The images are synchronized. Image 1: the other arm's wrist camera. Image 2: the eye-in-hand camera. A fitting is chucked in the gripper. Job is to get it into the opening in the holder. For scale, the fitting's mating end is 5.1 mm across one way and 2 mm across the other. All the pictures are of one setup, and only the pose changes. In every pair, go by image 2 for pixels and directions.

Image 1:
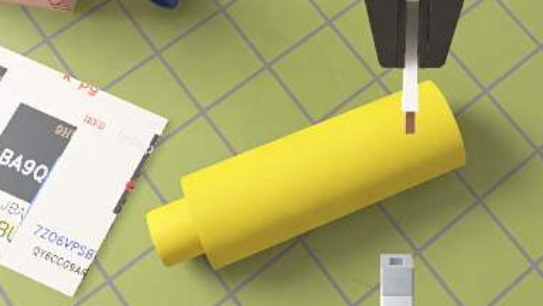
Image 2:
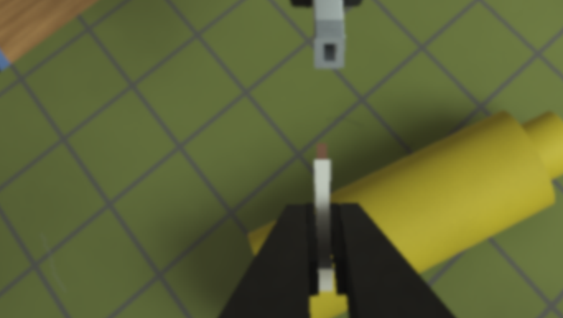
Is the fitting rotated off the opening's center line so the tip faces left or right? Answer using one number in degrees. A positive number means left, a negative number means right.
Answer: -1
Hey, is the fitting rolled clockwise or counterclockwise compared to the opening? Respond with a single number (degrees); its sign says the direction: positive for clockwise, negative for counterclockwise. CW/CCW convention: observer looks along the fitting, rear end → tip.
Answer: 0
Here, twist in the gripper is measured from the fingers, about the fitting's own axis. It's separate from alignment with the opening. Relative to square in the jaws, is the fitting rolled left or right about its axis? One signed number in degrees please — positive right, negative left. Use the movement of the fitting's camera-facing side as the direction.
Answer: 0
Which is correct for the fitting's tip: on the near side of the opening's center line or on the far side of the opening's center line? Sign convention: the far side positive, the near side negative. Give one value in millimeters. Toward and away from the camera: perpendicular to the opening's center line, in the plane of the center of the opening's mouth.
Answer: -0.2
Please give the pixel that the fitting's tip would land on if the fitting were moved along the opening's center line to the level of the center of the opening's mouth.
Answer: [318, 53]

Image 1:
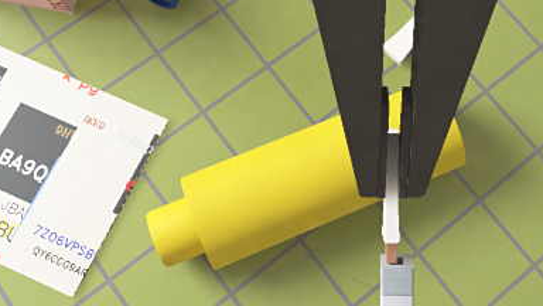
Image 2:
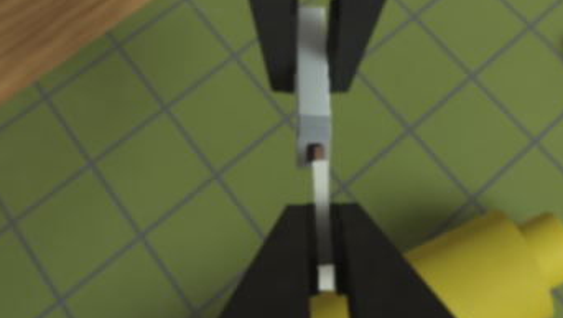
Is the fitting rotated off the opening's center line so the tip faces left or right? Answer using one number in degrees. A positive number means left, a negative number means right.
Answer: 0
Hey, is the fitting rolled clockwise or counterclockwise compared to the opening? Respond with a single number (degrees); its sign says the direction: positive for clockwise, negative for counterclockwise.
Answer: -3
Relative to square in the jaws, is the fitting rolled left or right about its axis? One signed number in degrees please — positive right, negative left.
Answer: 0
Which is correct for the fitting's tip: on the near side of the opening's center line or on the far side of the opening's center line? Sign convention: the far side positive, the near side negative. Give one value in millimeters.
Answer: 0.1
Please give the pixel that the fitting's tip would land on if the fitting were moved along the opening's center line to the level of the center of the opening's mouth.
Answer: [319, 153]

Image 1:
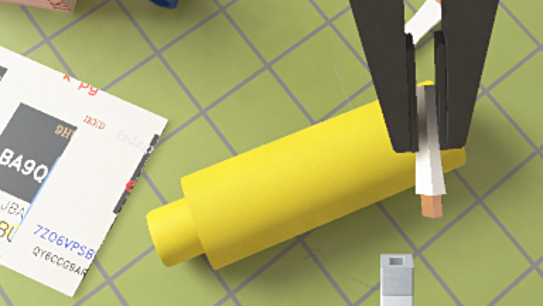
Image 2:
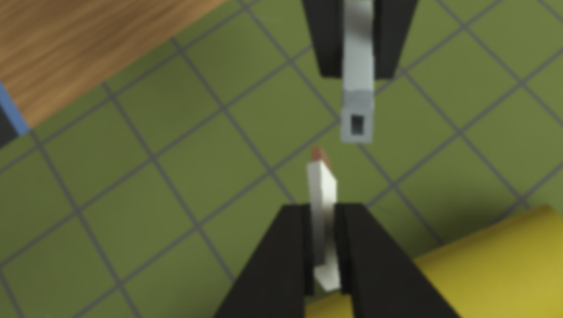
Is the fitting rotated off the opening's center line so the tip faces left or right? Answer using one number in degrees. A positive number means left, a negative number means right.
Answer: 4
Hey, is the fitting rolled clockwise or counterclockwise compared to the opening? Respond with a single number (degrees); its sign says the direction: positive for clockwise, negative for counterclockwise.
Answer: -24
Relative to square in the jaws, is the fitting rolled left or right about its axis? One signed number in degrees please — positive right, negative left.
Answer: -24
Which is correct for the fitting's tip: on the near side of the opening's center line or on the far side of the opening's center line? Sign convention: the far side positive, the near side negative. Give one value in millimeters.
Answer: -1.3
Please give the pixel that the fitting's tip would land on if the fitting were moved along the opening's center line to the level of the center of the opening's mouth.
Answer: [322, 119]

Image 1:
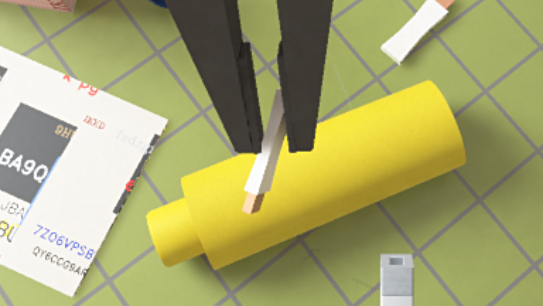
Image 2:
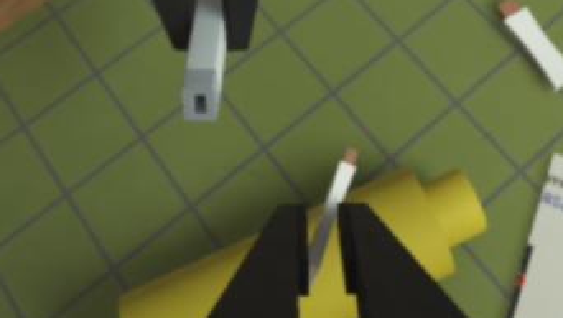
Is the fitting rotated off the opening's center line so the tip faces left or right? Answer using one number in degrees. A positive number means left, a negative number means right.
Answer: -18
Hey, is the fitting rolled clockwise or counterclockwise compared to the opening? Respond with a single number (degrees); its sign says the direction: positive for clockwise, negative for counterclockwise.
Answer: 15
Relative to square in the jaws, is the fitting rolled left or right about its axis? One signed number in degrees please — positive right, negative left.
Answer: 14
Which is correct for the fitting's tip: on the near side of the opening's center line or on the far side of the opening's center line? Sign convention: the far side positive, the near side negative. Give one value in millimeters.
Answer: 2.4
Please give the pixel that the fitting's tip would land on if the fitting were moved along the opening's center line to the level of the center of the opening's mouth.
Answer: [349, 119]

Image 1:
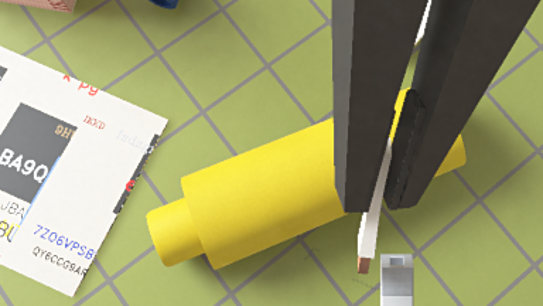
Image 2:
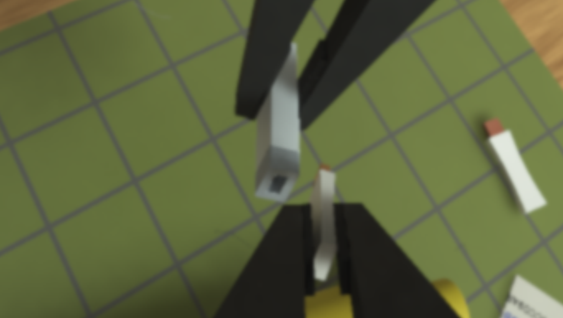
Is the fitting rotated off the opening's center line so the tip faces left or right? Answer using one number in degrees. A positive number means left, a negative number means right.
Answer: -2
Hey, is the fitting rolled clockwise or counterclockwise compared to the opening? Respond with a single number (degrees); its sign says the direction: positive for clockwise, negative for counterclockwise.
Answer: -2
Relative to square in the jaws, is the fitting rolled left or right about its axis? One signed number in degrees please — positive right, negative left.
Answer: 19
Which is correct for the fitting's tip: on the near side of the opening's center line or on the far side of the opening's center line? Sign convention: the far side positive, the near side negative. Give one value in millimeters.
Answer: -4.3
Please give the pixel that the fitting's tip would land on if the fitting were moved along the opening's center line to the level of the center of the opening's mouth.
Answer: [321, 170]

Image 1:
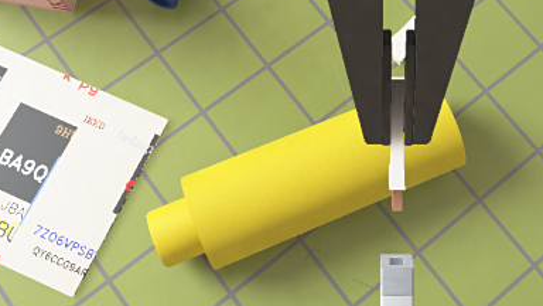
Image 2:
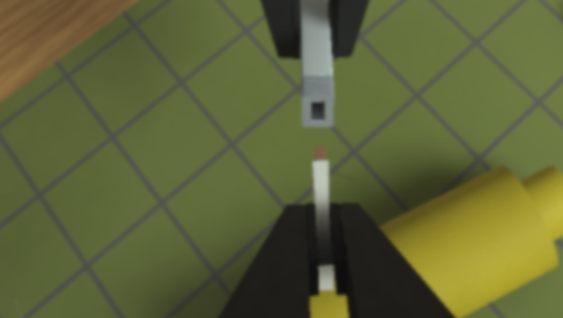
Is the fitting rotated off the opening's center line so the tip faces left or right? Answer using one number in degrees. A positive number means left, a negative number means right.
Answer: 0
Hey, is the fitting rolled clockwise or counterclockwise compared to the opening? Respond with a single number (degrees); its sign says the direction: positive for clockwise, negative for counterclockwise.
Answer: 0
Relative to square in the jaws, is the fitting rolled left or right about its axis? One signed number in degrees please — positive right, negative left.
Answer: 0
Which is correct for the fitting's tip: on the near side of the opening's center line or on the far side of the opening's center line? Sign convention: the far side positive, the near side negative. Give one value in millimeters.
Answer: 0.0
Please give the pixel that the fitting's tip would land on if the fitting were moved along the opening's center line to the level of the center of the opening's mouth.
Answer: [317, 111]
